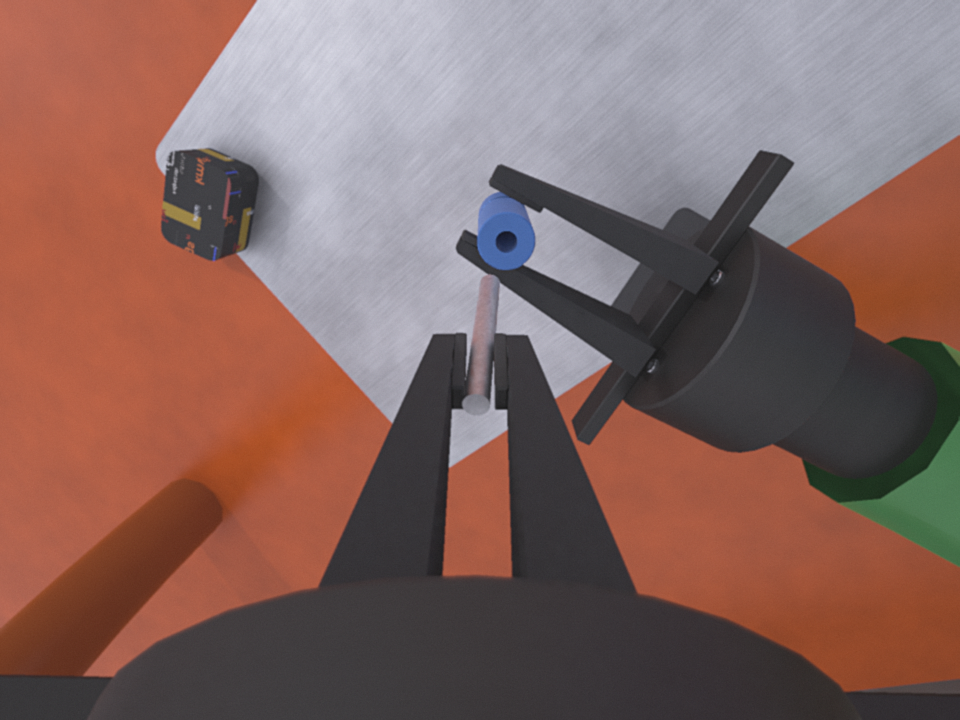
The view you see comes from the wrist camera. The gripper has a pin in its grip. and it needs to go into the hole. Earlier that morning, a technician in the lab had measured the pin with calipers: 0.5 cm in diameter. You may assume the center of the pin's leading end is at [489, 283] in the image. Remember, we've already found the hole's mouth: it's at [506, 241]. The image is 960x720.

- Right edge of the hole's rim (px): [517, 242]
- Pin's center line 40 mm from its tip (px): [478, 381]
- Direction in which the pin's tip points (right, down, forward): [0.08, -0.57, 0.82]
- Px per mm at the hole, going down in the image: 3.7
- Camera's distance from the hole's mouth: 15.7 cm
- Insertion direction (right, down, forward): [0.02, -0.42, 0.91]
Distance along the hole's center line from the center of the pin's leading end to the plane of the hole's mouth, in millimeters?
Can't tell exactly from nearly end-on: probably 8 to 25 mm. A look from the side would help.
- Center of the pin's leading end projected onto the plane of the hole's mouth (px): [489, 264]
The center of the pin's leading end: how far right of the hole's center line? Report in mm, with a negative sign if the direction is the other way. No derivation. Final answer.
-4.6
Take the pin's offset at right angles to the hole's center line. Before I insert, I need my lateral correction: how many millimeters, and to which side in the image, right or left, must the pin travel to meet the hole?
4.6 mm, right
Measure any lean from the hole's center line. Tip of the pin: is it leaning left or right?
Right.
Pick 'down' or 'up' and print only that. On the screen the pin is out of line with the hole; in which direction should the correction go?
up
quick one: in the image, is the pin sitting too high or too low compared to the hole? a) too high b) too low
b
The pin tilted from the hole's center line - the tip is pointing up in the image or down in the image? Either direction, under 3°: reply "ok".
Up
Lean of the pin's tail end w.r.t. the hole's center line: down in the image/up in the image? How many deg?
Down, 10.1°
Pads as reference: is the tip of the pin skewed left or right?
Right
